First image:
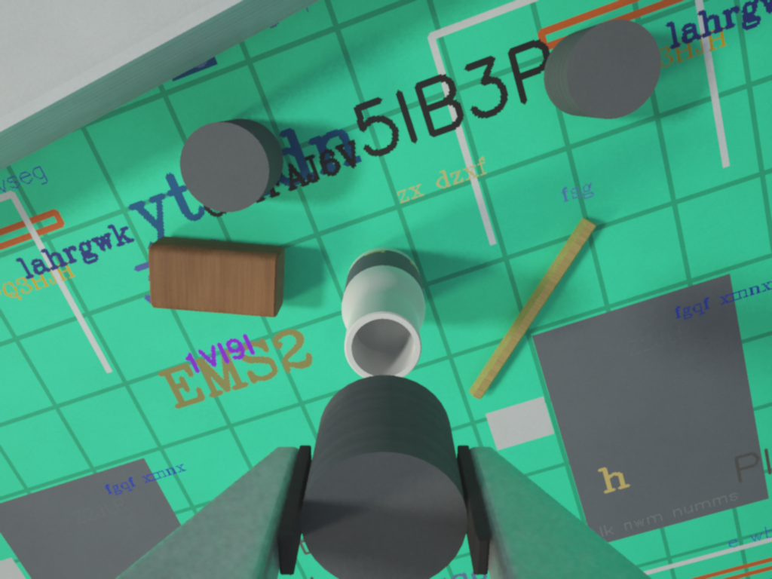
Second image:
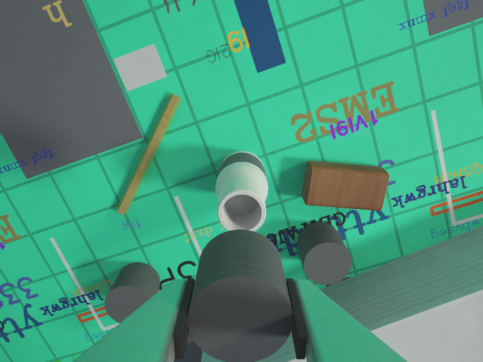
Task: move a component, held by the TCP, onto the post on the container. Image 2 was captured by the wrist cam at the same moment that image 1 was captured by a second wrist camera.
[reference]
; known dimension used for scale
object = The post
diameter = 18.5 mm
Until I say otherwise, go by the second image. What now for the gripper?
It's lined up and straight, so push it straight on.
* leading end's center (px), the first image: (384, 433)
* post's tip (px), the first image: (383, 348)
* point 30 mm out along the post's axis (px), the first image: (382, 412)
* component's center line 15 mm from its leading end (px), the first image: (384, 487)
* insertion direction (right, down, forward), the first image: [0.00, -0.31, 0.95]
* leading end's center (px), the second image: (240, 266)
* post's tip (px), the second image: (241, 213)
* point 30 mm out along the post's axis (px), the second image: (241, 252)
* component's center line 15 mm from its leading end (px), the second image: (240, 299)
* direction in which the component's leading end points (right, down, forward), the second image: [0.00, -0.31, 0.95]
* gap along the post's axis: 38 mm
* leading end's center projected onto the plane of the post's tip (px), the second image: (240, 213)
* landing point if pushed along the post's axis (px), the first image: (385, 347)
